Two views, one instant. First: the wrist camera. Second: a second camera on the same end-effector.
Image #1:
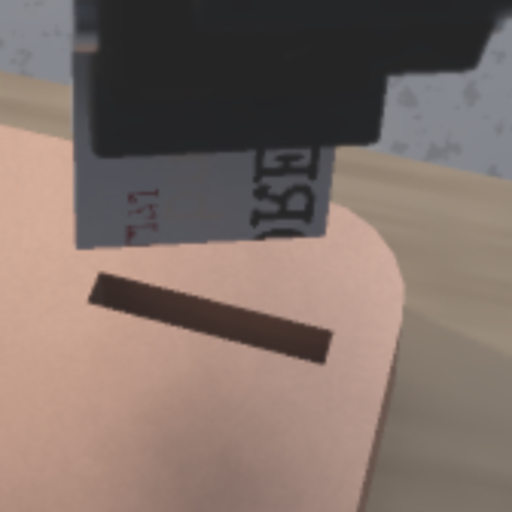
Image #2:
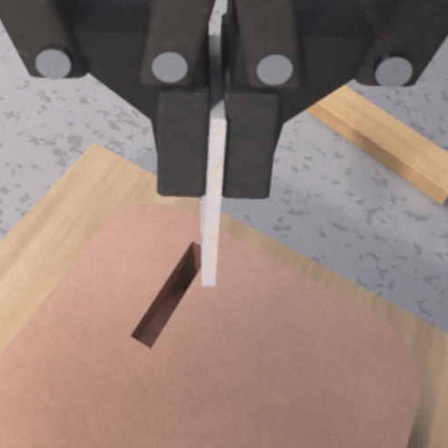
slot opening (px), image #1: [208, 316]
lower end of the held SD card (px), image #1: [199, 237]
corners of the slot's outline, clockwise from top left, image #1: [99, 271], [333, 331], [324, 365], [86, 303]
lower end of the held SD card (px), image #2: [207, 233]
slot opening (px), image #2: [173, 291]
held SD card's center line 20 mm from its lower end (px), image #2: [212, 138]
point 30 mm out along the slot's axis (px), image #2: [217, 180]
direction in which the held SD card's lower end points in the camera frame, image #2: [0.00, 0.83, 0.55]
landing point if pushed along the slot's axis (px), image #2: [182, 294]
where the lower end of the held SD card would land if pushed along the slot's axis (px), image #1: [206, 331]
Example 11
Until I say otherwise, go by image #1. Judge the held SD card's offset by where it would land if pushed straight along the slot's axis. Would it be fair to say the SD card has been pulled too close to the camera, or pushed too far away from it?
pulled
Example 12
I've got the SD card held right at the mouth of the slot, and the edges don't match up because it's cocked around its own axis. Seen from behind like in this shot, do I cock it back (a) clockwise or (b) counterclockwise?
a
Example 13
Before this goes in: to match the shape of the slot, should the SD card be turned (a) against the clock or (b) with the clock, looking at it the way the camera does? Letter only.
b
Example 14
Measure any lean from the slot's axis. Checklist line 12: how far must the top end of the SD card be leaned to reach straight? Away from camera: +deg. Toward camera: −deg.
-13°
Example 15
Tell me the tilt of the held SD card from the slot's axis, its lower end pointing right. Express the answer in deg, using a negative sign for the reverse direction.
-5
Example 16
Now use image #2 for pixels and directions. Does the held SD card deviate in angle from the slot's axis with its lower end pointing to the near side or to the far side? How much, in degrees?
near side, 2 degrees
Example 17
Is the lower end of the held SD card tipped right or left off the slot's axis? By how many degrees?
right, 14 degrees
